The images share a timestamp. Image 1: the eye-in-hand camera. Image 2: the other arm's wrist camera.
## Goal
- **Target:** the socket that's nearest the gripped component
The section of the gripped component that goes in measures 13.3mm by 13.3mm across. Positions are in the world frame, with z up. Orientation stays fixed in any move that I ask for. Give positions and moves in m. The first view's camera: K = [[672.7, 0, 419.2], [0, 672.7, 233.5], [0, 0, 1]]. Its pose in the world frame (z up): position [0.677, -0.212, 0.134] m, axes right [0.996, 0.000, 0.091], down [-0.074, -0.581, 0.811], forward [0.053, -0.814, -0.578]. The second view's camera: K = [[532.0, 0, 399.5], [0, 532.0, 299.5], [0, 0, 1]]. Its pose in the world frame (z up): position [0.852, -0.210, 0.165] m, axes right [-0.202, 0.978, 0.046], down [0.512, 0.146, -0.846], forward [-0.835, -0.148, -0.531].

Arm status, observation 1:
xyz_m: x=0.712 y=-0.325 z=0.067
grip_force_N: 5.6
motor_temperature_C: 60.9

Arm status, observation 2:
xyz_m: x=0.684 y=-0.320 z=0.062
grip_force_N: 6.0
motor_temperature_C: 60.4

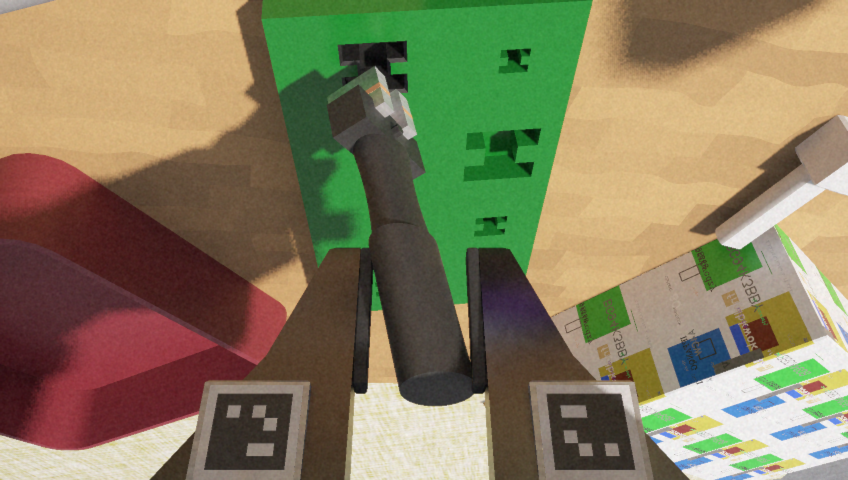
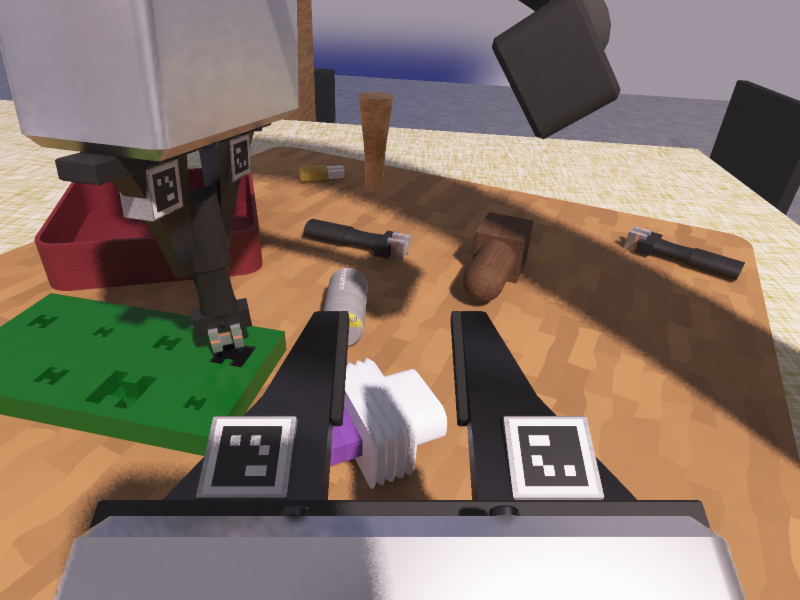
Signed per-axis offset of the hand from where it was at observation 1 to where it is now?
x=-0.028 y=0.005 z=-0.005

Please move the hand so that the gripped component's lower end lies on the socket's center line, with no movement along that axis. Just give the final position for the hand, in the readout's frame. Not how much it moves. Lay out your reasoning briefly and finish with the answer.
Now at x=0.684 y=-0.320 z=0.062
Move by x=0.002 y=0.003 z=0.000
x: 0.684 + 0.002 = 0.686
y: -0.320 + 0.003 = -0.317
z: 0.062 + 0.000 = 0.062
Answer: x=0.686 y=-0.317 z=0.062
